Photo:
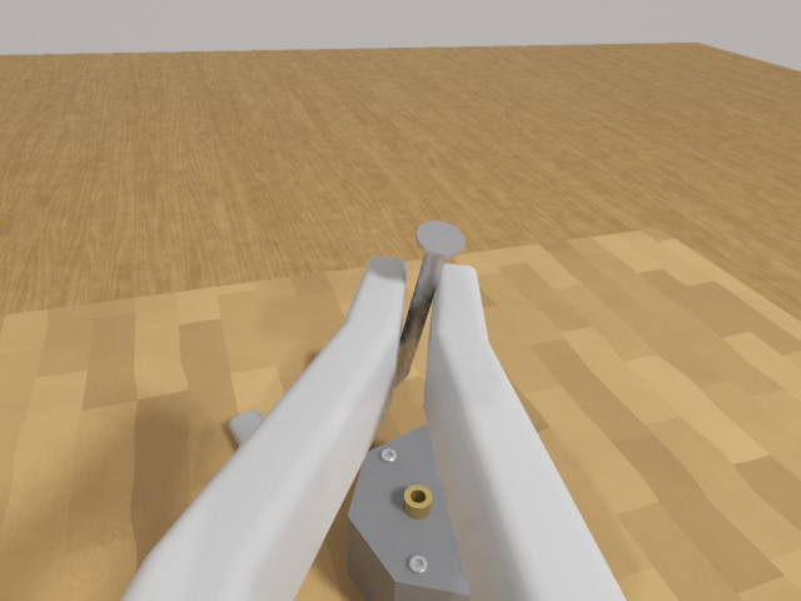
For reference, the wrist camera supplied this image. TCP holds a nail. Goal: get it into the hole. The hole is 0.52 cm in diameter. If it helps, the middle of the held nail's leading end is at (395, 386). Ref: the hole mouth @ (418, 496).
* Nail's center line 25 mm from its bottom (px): (414, 324)
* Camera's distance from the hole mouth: 20.6 cm
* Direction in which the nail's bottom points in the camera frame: [-0.18, 0.67, 0.72]
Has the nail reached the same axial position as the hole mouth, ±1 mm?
No
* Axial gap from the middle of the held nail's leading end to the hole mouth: 57.3 mm
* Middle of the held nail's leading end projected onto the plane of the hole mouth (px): (386, 527)
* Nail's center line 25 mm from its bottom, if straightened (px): (400, 305)
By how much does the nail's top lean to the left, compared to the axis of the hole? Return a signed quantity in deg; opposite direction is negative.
-8
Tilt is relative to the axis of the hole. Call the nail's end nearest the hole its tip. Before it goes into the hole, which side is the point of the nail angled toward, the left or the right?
It's angled toward the left.
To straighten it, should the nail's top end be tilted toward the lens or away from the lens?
Away from the lens, 13 degrees.
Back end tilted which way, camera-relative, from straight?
Toward the camera.
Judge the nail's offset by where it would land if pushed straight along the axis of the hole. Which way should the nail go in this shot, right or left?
It should go right.
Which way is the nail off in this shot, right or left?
It's off to the left.
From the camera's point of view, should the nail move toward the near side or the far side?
Toward the far side.
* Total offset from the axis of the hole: 15.5 mm
